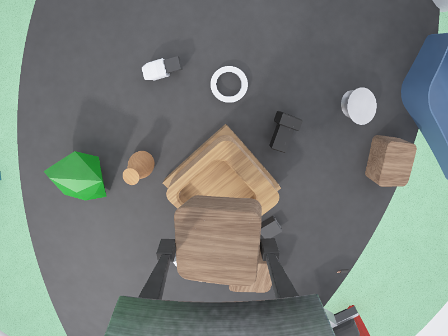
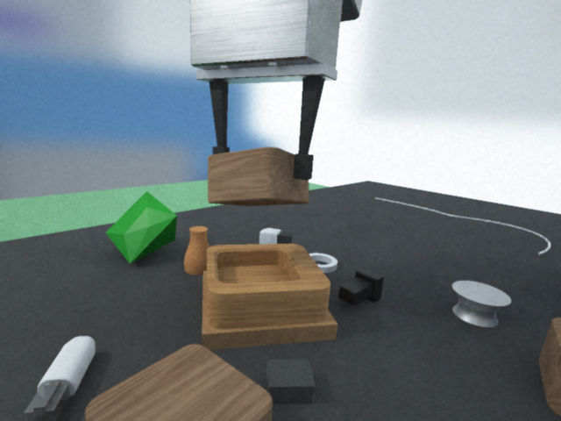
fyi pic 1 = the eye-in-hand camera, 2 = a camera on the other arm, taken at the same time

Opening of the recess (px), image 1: (217, 198)
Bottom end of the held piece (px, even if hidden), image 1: (223, 231)
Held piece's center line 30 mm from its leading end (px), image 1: (215, 249)
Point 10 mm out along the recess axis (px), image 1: (218, 203)
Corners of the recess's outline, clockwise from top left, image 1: (174, 196), (220, 156), (260, 199), (215, 233)
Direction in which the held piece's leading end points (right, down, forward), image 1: [0.16, -0.12, 0.98]
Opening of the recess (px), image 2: (256, 262)
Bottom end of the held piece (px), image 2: (260, 203)
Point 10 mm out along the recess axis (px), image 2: (256, 250)
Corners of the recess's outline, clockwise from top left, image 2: (216, 249), (284, 247), (303, 278), (218, 282)
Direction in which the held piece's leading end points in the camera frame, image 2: [0.01, 1.00, -0.02]
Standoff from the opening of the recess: 46 mm
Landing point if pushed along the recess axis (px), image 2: (257, 265)
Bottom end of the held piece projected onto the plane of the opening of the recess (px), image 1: (221, 202)

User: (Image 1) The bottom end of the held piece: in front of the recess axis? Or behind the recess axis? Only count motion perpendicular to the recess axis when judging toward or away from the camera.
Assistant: Behind

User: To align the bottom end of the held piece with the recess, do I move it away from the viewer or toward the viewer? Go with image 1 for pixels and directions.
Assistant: Toward

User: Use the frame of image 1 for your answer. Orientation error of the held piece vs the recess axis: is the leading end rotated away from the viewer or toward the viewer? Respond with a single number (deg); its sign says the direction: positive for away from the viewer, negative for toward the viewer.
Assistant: 14

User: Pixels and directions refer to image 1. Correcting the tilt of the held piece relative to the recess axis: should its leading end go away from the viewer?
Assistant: No

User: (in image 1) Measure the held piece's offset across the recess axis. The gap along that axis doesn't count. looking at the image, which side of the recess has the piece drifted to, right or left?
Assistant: right

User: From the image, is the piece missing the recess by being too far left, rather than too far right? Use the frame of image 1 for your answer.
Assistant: No

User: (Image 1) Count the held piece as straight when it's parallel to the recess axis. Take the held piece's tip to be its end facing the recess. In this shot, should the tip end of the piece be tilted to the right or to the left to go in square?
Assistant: It should be tilted to the left.

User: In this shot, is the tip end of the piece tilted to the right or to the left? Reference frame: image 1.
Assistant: It's tilted to the right.

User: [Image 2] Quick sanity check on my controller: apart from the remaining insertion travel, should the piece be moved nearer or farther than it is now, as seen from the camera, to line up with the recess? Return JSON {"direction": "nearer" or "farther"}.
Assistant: {"direction": "farther"}
